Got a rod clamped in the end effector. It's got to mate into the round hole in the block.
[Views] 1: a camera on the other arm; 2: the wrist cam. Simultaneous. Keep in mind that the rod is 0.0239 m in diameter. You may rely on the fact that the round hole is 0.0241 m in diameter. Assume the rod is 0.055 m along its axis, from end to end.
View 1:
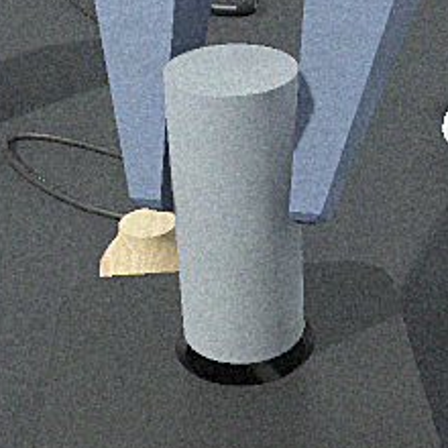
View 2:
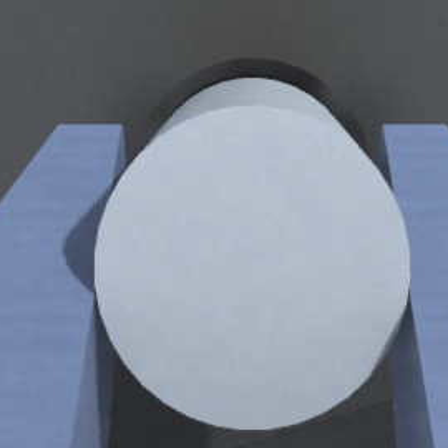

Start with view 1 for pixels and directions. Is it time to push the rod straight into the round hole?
Yes. It's lined up and straight, so push it straight in.
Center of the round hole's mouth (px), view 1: [245, 341]
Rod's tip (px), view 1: [244, 326]
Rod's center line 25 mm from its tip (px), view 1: [238, 217]
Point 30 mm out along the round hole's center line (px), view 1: [238, 211]
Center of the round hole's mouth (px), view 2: [251, 181]
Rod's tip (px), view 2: [252, 185]
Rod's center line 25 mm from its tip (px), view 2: [252, 214]
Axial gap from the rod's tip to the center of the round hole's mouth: 4 mm
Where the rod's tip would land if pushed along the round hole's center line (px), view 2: [252, 181]
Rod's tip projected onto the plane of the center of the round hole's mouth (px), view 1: [245, 341]
